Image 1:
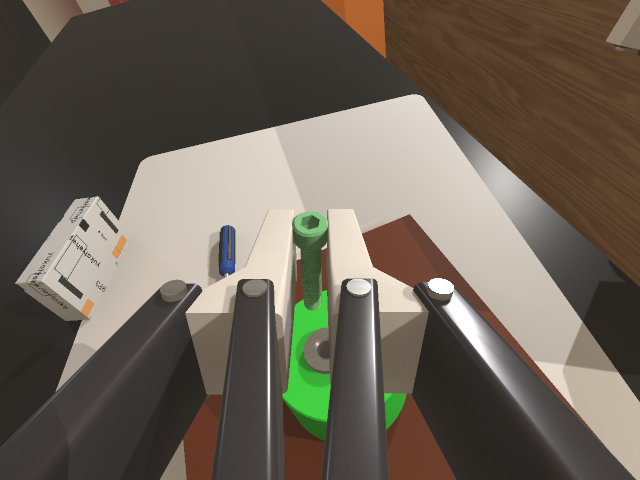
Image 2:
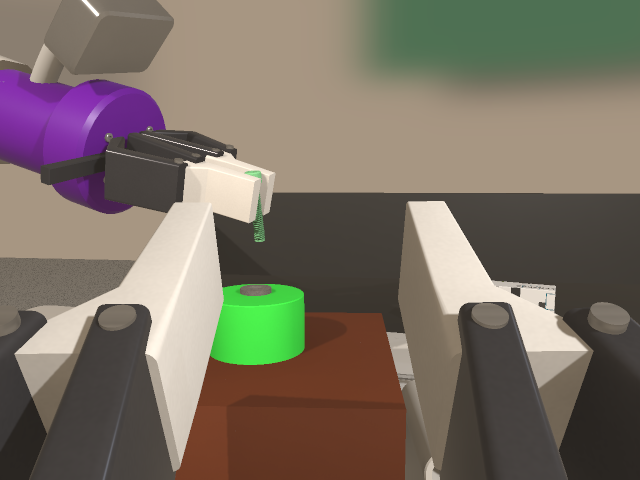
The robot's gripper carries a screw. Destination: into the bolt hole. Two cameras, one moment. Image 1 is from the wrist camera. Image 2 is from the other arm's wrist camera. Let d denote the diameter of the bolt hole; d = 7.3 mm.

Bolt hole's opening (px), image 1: (326, 348)
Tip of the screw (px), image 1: (312, 303)
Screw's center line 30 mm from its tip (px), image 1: (310, 244)
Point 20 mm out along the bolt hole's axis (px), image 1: (316, 322)
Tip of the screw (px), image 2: (260, 240)
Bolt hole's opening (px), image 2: (255, 287)
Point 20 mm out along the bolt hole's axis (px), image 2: (255, 252)
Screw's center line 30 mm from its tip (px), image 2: (254, 187)
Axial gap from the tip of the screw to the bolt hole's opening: 26.9 mm
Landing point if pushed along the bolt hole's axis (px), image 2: (260, 288)
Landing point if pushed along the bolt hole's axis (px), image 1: (326, 340)

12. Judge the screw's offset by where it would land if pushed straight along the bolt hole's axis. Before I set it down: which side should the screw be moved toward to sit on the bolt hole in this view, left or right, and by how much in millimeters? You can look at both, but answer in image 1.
Left, 1.1 millimeters

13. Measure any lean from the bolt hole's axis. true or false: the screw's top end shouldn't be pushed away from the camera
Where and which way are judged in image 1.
false

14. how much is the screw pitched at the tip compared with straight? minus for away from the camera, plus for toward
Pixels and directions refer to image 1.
-3°

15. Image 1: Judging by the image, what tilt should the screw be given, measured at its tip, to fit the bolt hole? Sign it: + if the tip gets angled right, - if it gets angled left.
10°

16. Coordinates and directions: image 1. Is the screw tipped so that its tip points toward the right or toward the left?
Its tip points toward the left.

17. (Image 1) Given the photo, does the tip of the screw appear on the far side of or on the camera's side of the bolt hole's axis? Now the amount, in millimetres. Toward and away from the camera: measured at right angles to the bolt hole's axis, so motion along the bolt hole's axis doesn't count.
Far side, 3.1 mm
